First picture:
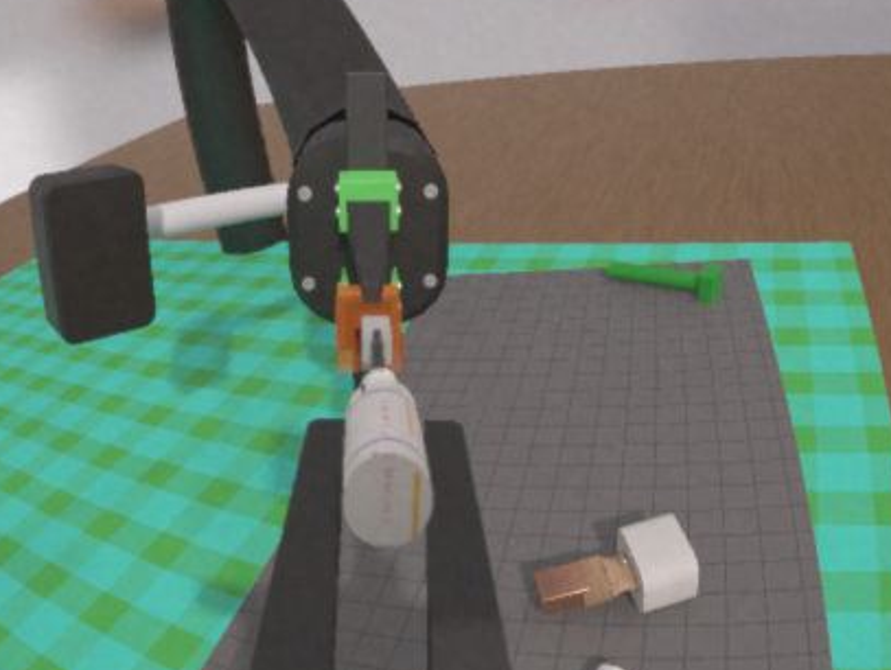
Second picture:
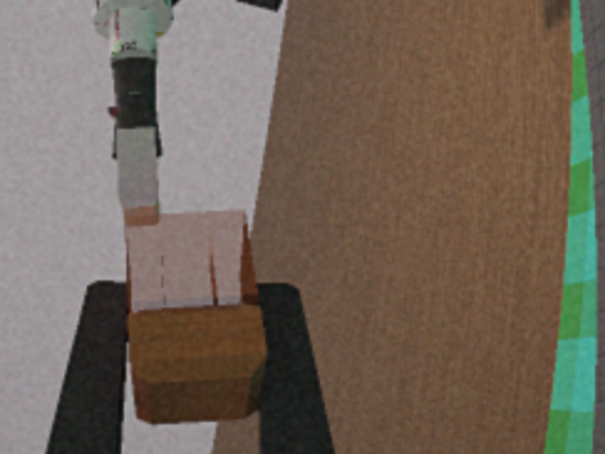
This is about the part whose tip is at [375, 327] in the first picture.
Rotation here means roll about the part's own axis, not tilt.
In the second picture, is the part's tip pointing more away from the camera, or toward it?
toward
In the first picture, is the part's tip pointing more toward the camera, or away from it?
away
